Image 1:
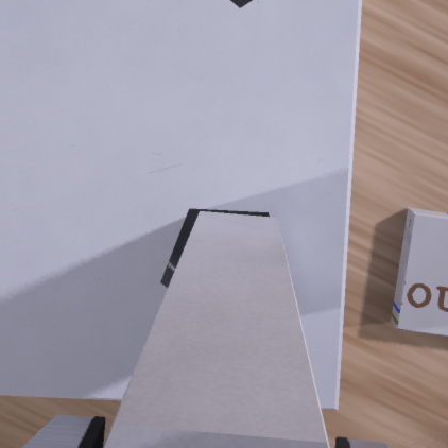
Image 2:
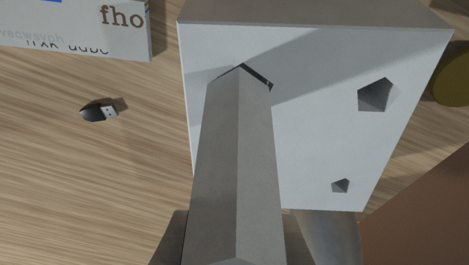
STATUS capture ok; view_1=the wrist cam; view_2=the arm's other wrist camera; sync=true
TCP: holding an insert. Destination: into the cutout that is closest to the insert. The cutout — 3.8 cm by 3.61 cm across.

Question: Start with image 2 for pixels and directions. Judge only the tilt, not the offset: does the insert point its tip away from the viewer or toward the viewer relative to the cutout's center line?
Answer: Toward
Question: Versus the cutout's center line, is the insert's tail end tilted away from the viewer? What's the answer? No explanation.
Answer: Yes
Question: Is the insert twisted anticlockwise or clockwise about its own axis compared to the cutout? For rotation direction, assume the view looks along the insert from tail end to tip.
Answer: Clockwise
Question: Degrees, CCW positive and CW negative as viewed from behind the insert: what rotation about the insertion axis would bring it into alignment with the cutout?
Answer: 2°
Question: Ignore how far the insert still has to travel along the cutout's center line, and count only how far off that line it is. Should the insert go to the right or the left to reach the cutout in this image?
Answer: The right
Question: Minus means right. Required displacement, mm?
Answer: -2 mm
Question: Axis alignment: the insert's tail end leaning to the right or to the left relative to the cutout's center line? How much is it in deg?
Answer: Right, 1°
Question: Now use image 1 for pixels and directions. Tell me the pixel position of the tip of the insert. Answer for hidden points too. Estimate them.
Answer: (233, 268)
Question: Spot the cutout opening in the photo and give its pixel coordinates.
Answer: (225, 264)
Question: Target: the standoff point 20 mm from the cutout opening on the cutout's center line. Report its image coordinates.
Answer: (224, 292)
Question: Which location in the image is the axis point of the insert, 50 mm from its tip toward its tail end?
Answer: (227, 342)
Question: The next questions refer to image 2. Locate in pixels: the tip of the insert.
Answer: (237, 93)
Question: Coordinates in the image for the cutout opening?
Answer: (241, 91)
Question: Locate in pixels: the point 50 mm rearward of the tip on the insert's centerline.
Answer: (236, 155)
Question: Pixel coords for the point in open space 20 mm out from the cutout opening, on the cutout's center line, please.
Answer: (240, 111)
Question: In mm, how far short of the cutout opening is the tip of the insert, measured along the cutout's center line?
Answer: 2 mm
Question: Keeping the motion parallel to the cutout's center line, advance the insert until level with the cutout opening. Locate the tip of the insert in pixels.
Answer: (237, 91)
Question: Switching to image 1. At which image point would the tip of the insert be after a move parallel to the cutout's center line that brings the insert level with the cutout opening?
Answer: (234, 265)
